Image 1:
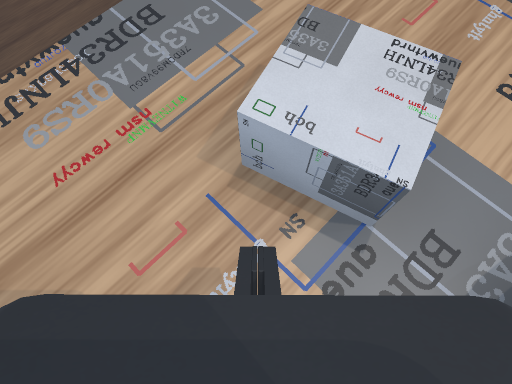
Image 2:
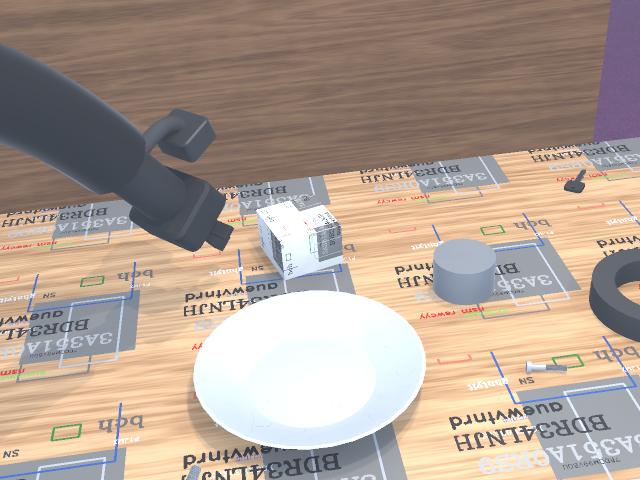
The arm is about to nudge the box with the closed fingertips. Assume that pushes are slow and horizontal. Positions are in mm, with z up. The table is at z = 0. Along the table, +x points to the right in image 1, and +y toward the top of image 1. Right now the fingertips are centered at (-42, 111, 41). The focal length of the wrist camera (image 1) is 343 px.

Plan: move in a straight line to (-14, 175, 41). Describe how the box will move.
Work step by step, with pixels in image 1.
The push goes from (257, 268) to (326, 106).
In image 1, it goes mostly up.
The center of mass is at (340, 118). Projected to the push's height, it's at (350, 92).
The push's line passes left of the center of mass.
Pushing up, left of the center of mass, turns it clockwise.
Answer: It slides, and turns clockwise by about 5° (seen from above).

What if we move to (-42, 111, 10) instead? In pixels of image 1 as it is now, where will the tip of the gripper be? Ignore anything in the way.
(257, 280)

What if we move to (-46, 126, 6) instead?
(250, 246)
